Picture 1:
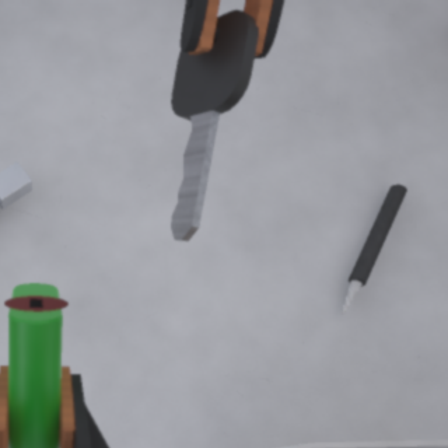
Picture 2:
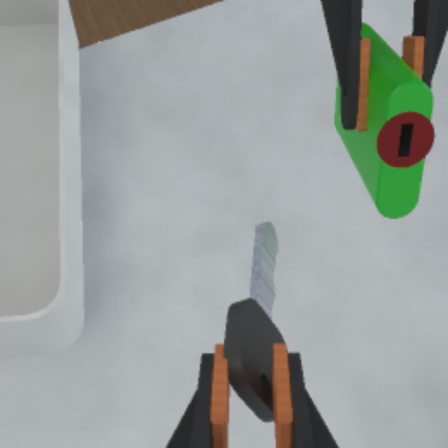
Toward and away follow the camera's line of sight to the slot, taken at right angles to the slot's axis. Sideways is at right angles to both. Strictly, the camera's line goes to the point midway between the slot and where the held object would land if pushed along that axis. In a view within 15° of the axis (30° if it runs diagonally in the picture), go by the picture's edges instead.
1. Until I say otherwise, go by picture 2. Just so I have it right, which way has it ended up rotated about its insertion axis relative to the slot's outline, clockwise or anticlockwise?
Anticlockwise

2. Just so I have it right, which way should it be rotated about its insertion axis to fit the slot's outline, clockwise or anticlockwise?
Clockwise

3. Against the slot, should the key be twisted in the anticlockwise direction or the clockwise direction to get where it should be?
clockwise

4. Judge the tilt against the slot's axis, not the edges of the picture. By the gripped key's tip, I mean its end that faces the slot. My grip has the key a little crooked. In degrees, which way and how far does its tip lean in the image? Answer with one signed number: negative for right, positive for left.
-13°

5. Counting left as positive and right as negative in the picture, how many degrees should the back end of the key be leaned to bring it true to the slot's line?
-13°

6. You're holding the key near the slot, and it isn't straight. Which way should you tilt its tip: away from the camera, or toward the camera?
away

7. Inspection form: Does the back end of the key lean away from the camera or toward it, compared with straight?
The back end leans 8° away from the camera.

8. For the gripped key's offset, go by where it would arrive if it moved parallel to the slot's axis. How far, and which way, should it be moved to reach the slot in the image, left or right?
34.9 mm right

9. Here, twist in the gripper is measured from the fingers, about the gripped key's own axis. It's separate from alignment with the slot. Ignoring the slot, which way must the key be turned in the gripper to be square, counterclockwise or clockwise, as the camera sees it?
It must be turned clockwise in the gripper.

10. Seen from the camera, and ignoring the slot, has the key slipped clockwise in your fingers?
No

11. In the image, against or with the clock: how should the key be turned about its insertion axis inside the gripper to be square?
with the clock
